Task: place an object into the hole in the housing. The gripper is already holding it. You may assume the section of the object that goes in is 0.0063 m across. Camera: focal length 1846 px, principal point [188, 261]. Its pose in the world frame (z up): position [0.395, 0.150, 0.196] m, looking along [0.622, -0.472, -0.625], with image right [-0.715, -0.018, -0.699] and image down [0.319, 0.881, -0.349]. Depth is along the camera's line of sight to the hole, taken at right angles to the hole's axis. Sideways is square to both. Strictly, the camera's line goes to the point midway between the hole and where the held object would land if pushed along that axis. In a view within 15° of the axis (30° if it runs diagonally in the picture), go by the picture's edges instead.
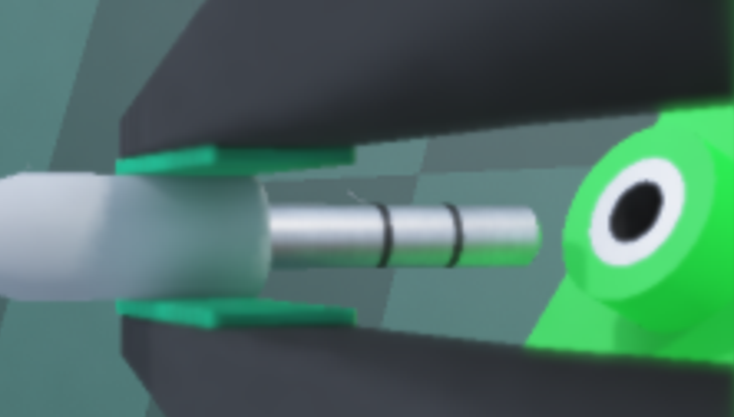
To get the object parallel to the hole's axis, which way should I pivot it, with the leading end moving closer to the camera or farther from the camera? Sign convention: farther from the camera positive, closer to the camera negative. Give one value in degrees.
7
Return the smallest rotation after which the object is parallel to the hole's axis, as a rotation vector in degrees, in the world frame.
[15, -24, -4]
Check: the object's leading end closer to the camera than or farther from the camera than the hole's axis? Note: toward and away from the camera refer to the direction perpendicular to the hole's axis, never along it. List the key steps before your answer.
Leading end at [531, 235], hole at [636, 211]
Gap along the axis ≈ 3.0 mm
Pushed straight in, it lands at [551, 247]
Its miss has a component of 51.4 px farther from the camera
Scale that way ≈ 6.44 px/mm
Offset = 51.4 / 6.44 = 8.0 mm
So: Farther
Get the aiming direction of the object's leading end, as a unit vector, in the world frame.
[-0.51, -0.16, -0.84]
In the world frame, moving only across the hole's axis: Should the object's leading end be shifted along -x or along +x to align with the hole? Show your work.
Move down in the image ≈ -7.5 mm, along [0.72, 0.69, -0.01]
Move farther from the camera ≈ -8.0 mm, along [0.68, -0.71, -0.16]
x: -7.5 × 0.72 + -8.0 × 0.68 = -10.8 mm
So: -x
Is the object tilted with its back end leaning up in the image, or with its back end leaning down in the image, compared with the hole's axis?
Down
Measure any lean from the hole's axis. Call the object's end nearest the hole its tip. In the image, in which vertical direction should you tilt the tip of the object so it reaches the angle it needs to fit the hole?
Down
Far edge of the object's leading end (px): [522, 228]
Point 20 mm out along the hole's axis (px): [496, 122]
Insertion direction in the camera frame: [0.77, 0.40, 0.49]
